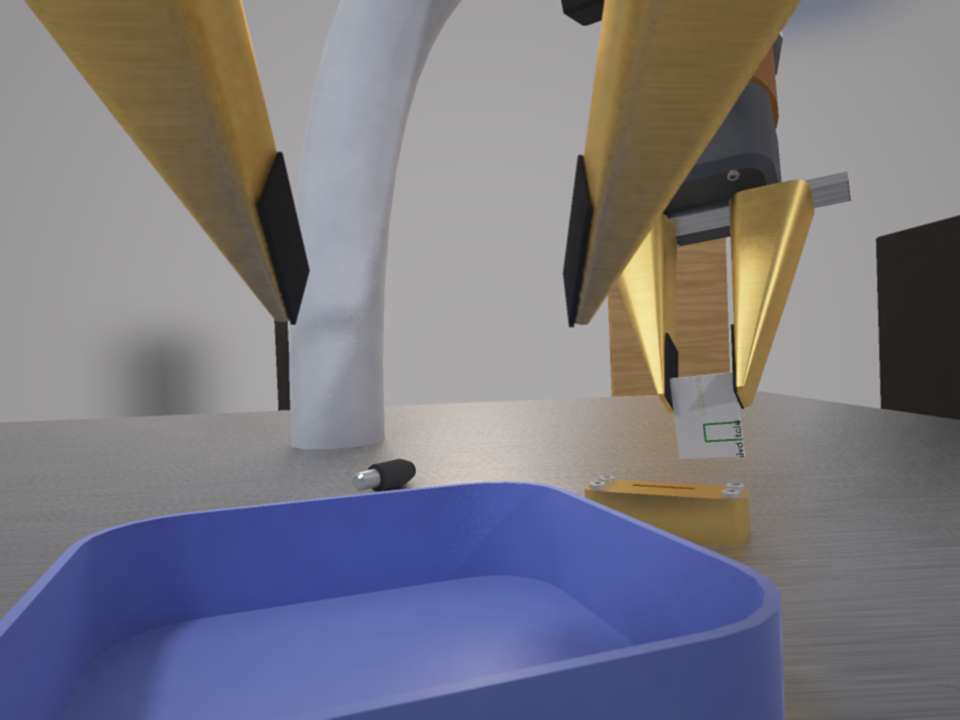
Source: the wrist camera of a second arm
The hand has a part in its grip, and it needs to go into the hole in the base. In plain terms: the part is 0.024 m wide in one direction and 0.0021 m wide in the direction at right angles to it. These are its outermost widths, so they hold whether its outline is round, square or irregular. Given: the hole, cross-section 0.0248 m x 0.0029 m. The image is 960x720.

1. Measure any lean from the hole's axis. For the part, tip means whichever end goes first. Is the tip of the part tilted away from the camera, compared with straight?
No

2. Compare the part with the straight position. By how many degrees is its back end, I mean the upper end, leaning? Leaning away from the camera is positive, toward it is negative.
+2°

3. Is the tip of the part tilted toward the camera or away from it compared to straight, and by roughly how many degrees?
Toward the camera, 2°

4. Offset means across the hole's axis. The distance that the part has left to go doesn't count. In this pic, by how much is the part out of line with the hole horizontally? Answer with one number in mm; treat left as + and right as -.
-18.7 mm

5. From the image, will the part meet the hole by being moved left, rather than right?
Yes

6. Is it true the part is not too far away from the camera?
Yes

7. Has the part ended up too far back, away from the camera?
No

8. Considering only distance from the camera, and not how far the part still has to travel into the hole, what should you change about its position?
Move it farther from the camera

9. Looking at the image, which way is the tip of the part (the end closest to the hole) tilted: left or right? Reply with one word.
right

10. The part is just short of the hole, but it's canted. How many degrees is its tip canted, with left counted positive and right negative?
-5°
